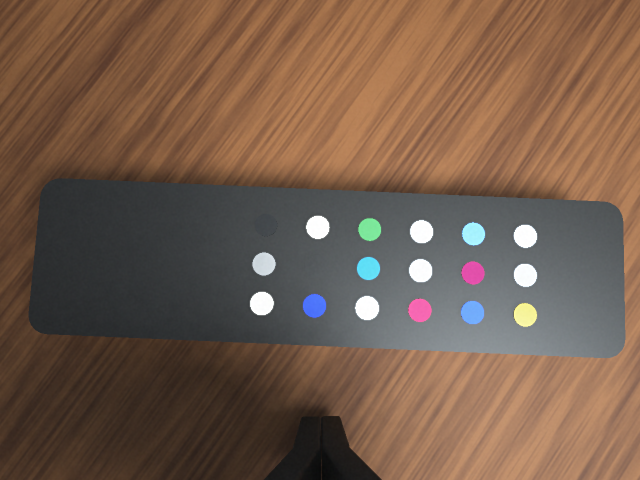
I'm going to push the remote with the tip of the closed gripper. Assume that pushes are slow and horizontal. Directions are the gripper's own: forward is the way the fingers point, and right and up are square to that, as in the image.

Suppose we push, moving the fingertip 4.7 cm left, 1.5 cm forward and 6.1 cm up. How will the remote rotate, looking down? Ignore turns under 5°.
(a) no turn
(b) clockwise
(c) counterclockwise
b

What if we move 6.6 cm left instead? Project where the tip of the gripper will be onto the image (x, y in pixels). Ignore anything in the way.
(117, 445)
